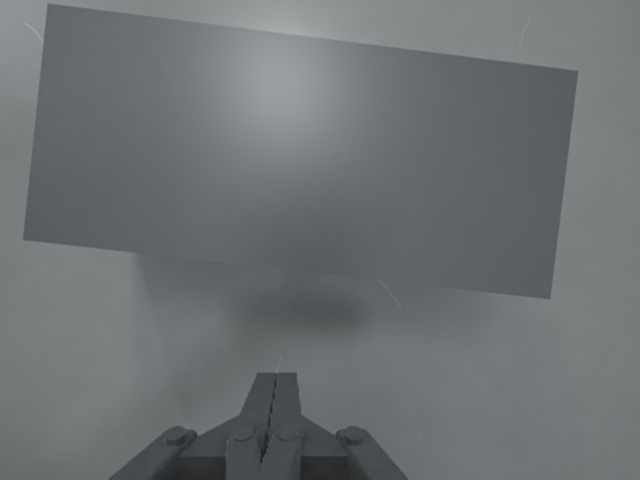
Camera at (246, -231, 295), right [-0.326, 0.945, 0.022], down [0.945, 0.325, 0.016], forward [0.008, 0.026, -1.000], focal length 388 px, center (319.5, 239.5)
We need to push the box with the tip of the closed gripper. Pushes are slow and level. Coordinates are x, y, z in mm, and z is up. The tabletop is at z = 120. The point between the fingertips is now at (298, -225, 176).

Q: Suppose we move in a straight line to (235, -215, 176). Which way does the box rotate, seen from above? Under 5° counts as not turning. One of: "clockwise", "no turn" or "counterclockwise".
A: counterclockwise

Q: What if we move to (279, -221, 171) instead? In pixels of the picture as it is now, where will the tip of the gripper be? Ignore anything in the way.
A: (307, 342)

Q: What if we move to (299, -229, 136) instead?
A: (273, 359)
